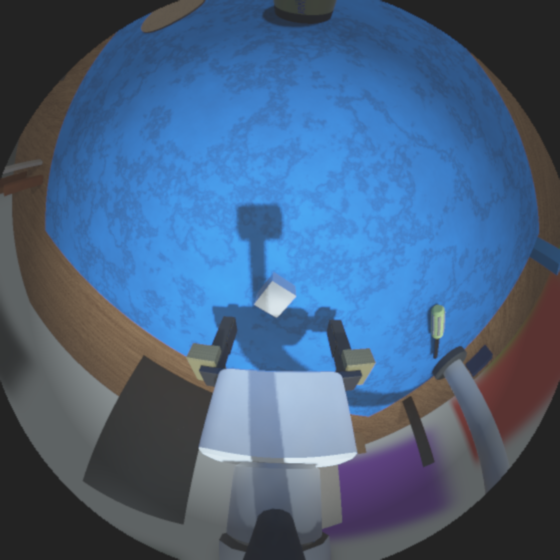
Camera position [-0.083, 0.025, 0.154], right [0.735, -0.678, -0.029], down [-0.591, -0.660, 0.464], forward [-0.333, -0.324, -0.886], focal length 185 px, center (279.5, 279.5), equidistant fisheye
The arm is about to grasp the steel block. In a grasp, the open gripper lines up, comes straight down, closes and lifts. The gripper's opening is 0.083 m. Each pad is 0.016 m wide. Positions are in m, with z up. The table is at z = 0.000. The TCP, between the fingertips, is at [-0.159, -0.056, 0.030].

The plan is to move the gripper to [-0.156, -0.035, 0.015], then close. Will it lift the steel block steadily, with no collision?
Yes.

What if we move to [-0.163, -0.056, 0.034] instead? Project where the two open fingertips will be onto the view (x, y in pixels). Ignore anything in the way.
[232, 328] and [324, 331]

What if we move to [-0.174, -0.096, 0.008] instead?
[260, 337] and [332, 338]

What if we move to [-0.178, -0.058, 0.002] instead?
[232, 315] and [309, 318]

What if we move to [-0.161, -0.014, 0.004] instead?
[210, 281] and [295, 284]
